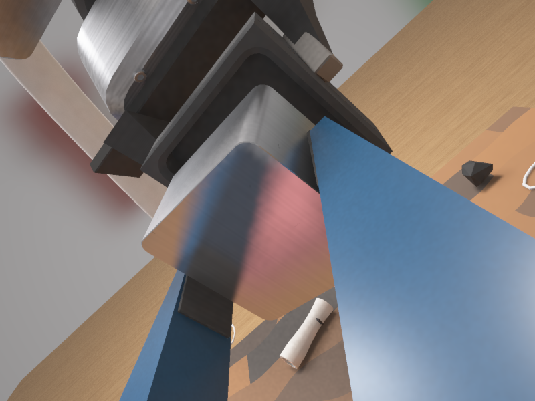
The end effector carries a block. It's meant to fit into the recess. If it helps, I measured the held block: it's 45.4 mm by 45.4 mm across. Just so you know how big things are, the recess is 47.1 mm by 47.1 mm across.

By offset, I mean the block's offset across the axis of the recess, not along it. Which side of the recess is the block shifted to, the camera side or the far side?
The far side, 3 mm.
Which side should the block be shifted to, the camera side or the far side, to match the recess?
The camera side, 3 mm.
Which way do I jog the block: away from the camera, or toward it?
toward
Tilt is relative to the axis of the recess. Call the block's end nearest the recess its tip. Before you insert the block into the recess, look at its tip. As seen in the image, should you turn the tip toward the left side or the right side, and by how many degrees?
The left side, 7 degrees
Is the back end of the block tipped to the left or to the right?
left
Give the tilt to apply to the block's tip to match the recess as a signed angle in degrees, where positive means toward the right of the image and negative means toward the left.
-7°
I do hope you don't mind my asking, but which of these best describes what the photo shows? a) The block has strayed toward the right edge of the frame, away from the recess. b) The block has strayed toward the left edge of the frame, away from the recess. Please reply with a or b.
a
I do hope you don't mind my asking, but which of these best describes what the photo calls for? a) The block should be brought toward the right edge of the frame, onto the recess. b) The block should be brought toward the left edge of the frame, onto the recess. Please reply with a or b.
b
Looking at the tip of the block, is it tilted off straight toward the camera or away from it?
Toward
